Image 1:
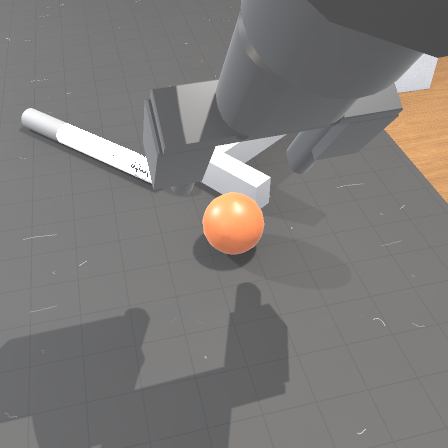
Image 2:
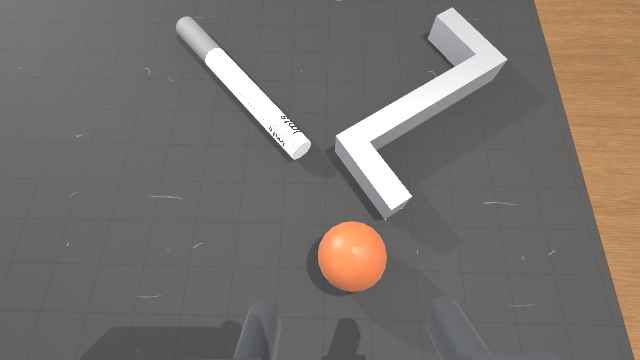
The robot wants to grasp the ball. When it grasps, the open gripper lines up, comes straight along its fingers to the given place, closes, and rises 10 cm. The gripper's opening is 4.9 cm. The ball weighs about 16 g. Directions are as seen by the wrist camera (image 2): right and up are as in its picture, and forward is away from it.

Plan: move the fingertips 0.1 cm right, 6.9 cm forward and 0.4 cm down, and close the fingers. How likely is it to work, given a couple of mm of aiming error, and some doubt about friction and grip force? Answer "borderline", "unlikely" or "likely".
borderline

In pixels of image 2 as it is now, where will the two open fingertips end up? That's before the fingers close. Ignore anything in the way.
[296, 274] and [386, 272]

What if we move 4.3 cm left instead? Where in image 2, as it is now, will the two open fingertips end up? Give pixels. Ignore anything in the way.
[153, 319] and [299, 316]

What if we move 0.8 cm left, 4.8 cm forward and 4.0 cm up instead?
[275, 195] and [378, 193]

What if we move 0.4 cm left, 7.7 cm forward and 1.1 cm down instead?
[288, 282] and [375, 280]

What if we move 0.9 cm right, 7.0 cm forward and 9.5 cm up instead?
[312, 92] and [402, 91]

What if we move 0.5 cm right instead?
[295, 319] and [441, 316]

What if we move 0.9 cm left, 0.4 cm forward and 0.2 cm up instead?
[255, 310] and [396, 307]

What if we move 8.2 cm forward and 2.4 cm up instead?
[297, 219] and [381, 218]
